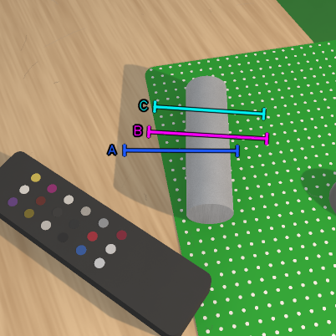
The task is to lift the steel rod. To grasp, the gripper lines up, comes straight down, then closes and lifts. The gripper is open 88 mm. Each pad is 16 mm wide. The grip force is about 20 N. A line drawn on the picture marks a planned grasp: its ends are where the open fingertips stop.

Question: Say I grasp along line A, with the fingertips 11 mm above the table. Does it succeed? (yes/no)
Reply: yes
